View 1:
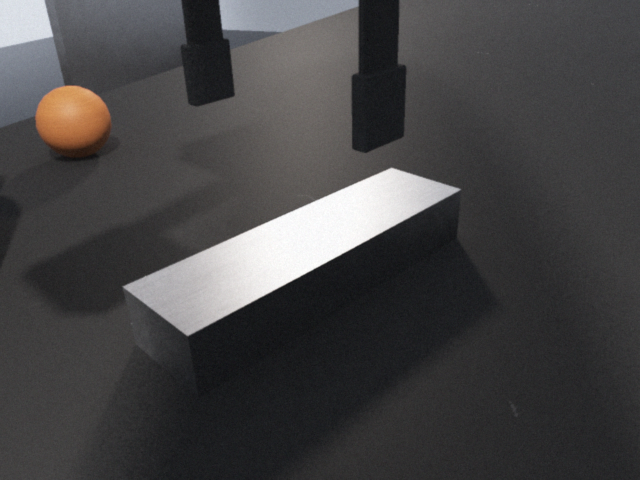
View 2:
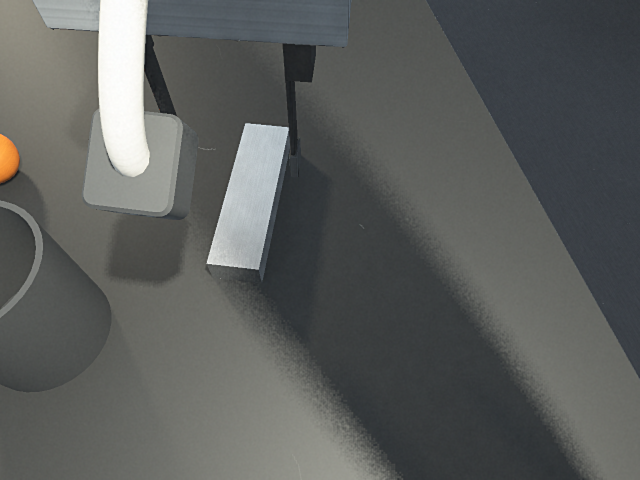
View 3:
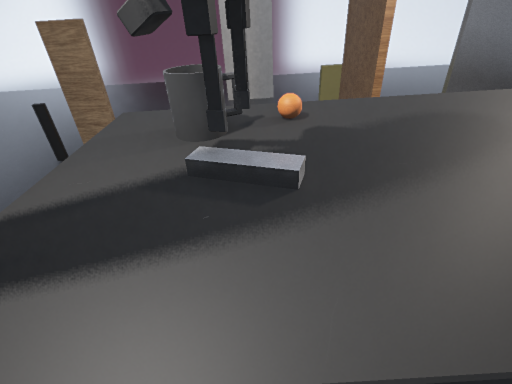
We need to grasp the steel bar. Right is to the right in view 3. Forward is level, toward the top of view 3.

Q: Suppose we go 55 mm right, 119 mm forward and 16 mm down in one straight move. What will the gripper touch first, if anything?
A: Nothing
